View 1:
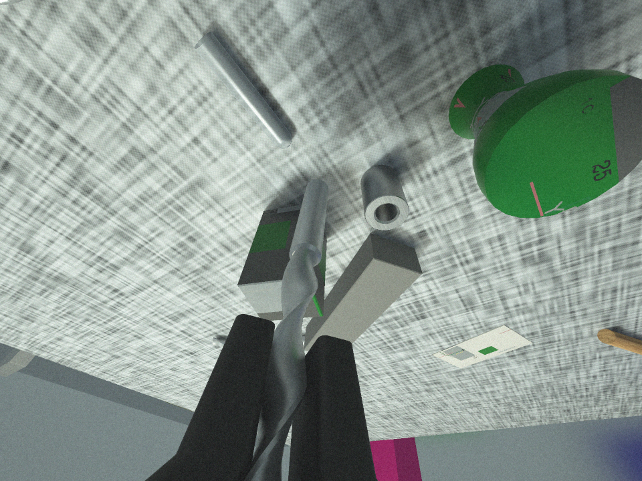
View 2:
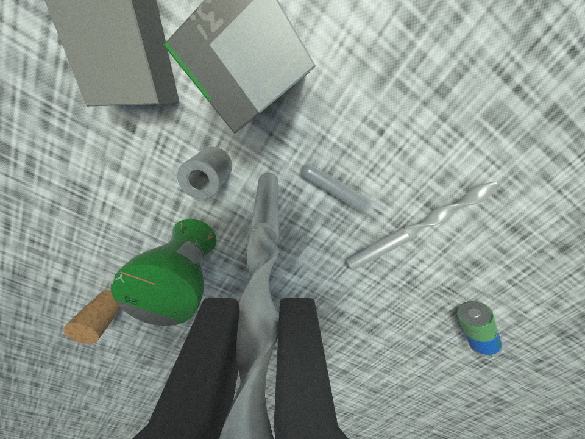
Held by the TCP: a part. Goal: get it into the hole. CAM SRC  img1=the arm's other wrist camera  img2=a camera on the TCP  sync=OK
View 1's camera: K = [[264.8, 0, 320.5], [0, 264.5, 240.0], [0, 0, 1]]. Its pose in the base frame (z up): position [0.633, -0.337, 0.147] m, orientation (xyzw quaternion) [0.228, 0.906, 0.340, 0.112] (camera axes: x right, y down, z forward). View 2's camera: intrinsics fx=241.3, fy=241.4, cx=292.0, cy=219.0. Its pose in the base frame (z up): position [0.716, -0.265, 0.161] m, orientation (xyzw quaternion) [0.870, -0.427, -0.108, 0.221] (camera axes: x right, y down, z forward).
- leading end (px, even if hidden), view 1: (317,188)
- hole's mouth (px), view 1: (386,213)
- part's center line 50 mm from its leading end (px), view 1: (305,255)
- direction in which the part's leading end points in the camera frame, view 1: [0.07, -0.60, 0.79]
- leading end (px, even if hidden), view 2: (268,181)
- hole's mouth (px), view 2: (198,180)
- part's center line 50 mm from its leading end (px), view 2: (264,234)
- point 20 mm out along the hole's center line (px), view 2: (183,194)
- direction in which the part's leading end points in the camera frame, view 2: [-0.05, -0.53, 0.85]
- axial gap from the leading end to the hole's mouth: 1.6 mm
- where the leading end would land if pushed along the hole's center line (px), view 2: (268,180)
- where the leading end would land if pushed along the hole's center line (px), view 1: (317,187)
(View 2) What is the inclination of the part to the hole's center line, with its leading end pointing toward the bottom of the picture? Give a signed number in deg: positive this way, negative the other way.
-4
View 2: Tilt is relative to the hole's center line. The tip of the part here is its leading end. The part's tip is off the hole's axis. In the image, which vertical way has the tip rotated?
Up
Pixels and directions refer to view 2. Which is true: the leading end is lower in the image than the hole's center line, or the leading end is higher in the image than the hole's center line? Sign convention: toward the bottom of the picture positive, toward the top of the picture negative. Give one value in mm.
-0.3
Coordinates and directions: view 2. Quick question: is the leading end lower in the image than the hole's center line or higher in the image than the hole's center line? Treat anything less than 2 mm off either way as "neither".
neither
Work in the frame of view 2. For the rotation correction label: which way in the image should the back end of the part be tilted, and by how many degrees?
Left, 3°
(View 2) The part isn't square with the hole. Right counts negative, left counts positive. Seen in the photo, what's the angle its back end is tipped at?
-3°
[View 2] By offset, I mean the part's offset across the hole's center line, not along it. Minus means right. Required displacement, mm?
39.1 mm
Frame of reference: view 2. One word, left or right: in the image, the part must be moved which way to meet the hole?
left
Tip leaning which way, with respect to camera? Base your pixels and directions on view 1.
Away from the camera.
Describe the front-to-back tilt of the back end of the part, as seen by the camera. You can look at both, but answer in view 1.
Leaning toward the camera
